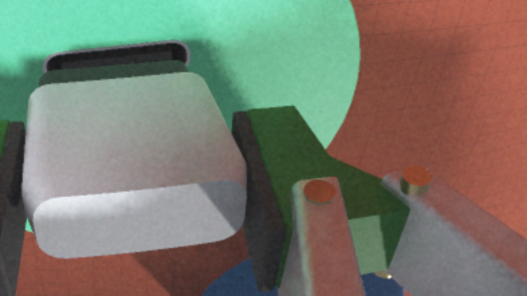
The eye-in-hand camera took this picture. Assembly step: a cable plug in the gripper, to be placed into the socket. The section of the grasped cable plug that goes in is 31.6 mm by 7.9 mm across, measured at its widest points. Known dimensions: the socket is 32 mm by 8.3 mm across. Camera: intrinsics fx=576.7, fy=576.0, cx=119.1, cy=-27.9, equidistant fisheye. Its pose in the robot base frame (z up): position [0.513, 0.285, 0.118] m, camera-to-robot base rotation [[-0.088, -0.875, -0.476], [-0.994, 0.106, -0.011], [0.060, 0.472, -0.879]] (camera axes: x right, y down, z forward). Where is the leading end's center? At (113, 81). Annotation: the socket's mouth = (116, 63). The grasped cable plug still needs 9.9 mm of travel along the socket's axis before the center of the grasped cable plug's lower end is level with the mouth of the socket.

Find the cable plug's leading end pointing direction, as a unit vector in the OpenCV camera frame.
[-0.10, -0.30, 0.95]
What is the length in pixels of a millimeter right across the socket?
4.4
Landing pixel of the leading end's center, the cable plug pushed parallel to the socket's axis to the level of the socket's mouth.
(111, 53)
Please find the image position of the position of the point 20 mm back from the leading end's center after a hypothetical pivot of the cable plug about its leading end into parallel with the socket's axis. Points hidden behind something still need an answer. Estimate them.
(119, 149)
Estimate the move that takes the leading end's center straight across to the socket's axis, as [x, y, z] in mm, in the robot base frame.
[-2.9, -0.9, 0.0]
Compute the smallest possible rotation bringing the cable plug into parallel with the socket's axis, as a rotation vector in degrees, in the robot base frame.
[-3, -10, 0]
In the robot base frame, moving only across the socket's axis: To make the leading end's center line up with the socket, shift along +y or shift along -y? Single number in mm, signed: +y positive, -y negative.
-0.9
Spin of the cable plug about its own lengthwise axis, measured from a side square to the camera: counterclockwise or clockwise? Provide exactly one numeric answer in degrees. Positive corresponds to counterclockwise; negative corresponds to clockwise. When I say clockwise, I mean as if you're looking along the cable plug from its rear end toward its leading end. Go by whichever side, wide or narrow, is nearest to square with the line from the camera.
-7
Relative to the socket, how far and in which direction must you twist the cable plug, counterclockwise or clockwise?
Twist it 3° counterclockwise.
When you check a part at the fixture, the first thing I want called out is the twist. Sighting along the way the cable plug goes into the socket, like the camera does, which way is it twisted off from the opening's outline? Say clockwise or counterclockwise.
clockwise
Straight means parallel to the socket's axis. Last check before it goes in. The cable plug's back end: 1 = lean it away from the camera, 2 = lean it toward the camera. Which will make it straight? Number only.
1
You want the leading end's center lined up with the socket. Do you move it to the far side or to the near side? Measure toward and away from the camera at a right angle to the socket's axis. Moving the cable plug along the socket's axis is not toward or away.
far side
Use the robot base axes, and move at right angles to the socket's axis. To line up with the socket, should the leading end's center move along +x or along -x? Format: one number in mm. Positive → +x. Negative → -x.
-2.9
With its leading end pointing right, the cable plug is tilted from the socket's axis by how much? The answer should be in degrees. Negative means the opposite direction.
-3
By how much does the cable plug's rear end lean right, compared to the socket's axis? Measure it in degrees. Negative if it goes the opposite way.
+3
